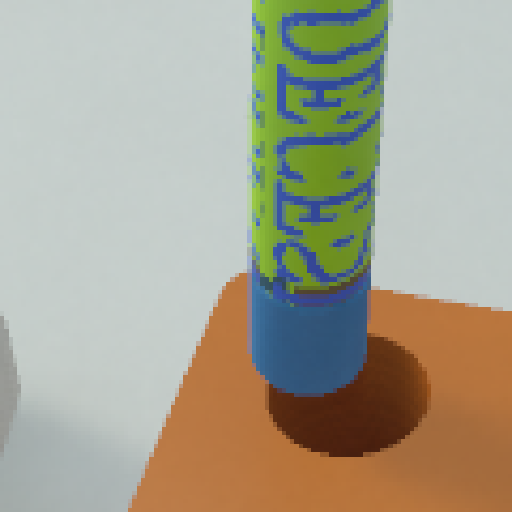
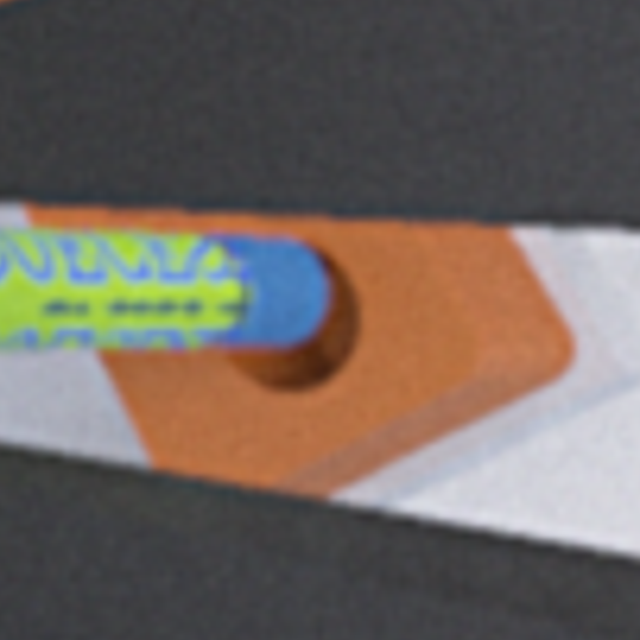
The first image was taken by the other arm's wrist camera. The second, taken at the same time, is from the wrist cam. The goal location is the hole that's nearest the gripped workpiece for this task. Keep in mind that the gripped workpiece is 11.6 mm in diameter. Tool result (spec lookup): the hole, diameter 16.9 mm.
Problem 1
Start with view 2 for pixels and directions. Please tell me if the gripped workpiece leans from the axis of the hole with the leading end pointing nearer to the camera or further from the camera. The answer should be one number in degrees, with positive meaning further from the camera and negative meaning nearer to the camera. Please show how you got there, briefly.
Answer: Leading end at [282, 291]
30 mm back along its center line: [111, 290]
If it were straight, that would be at [136, 288]
The difference has a component of 26.2 px further from the camera
At about 9.18 px/mm, that's 26.2 / 9.18 = 2.9 mm
Its tail end leans asin(2.9 / 30) = 6° that way, so its leading end points nearer to the camera
Answer: -6
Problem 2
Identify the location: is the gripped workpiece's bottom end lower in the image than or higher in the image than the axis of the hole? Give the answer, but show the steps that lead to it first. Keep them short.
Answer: Leading end at [282, 291], hole at [285, 316]
Gap along the axis ≈ 6.0 mm
Pushed straight in, it lands at [308, 291]
Its miss has a component of 25.1 px toward the top of the picture
Scale that way ≈ 9.16 px/mm
Offset = 25.1 / 9.16 = 2.7 mm
Answer: higher
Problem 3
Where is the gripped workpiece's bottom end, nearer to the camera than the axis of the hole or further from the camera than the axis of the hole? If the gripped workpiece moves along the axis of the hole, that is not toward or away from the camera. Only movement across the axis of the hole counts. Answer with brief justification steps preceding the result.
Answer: View 2: leading end at [282, 291], hole at [285, 316]
View 1: leading end at [307, 355], hole at [348, 392]
Let g be the gap along the axis, d the offset away from view 2's camera, and s the offset downward in view 2
s ≈ -2.7 mm
In view 2 it looks 0.3 mm out along the axis: 0.44 g + 0.9 d + 0.01 s = 0.3
In view 1 it looks 4.0 mm out along the axis: 0.66 g - 0.55 d + 0.52 s = 4.0
Solving: g = 6.0 mm, d = -2.6 mm
Answer: nearer
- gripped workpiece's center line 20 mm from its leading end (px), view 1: [312, 221]
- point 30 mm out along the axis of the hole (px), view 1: [335, 178]
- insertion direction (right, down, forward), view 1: [-0.07, 0.75, 0.66]
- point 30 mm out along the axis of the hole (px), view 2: [144, 315]
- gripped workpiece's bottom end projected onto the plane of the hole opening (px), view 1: [311, 394]
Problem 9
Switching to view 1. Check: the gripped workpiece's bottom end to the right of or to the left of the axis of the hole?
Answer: left
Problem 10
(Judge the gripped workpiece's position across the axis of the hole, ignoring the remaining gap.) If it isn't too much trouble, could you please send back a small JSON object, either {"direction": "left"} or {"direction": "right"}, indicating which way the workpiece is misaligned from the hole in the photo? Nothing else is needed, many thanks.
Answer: {"direction": "left"}
